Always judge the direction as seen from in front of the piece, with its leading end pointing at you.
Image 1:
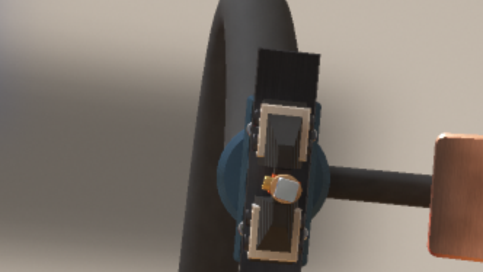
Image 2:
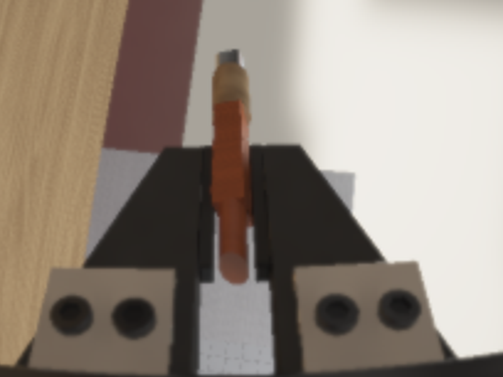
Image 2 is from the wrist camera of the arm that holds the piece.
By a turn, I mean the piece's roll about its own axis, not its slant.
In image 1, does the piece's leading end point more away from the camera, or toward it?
toward
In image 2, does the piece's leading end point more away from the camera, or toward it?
away
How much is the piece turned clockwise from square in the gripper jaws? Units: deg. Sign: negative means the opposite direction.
12
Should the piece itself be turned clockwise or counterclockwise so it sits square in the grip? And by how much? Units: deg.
counterclockwise, 12 deg
